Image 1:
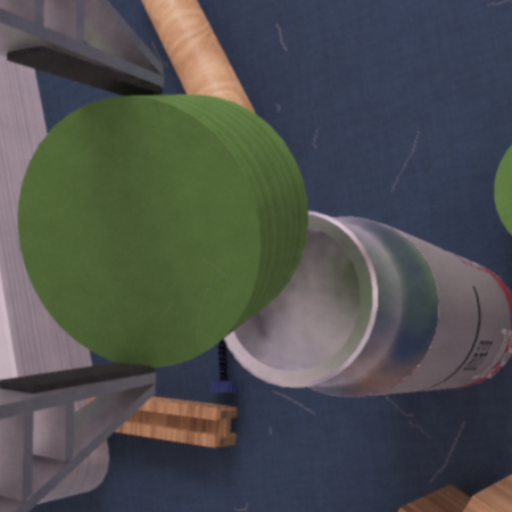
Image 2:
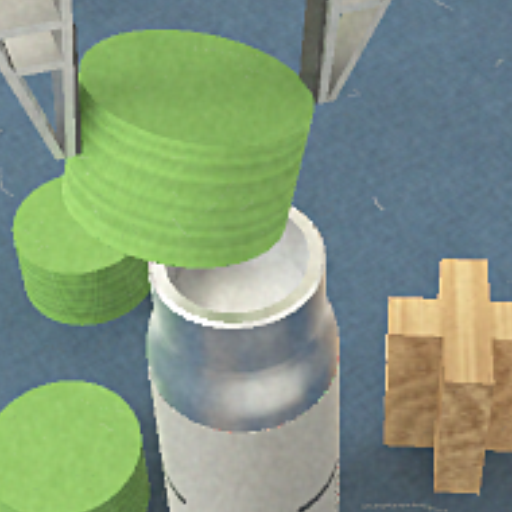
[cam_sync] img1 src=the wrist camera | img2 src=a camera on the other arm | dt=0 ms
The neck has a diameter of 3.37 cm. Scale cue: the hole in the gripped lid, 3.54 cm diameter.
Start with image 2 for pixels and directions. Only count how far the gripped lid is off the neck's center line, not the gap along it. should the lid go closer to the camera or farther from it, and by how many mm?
farther from the camera, 8.9 mm

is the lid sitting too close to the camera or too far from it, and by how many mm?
too close to the camera, 8.9 mm

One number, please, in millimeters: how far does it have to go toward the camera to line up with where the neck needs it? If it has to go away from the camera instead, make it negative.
-8.9 mm

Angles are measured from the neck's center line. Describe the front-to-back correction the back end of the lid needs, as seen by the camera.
Leaning toward the camera

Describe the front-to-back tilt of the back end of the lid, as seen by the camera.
Leaning away from the camera

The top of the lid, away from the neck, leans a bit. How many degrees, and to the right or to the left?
14° to the right

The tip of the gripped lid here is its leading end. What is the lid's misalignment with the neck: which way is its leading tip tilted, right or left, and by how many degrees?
Left, 14 degrees

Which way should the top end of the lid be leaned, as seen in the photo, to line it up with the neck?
Left

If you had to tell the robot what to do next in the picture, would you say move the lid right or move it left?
I'd say move it right.
